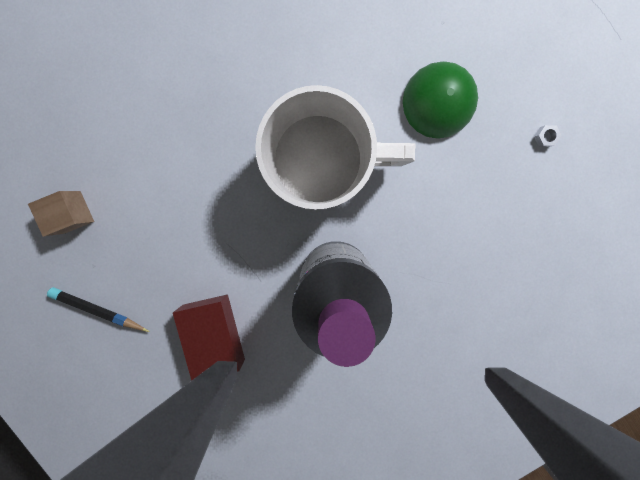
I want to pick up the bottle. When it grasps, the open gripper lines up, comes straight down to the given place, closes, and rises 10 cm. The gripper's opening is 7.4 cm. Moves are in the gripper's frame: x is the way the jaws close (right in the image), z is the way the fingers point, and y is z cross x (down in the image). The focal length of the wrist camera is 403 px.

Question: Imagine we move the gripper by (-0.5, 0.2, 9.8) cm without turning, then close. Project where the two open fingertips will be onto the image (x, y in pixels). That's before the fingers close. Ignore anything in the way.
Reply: (266, 294) and (403, 297)

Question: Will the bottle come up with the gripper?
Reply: No

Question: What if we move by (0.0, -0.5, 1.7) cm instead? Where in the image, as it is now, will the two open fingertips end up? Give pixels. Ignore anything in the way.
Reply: (247, 334) and (466, 339)

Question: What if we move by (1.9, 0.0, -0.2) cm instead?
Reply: (301, 372) and (553, 378)

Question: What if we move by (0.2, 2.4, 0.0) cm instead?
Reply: (245, 442) and (487, 448)
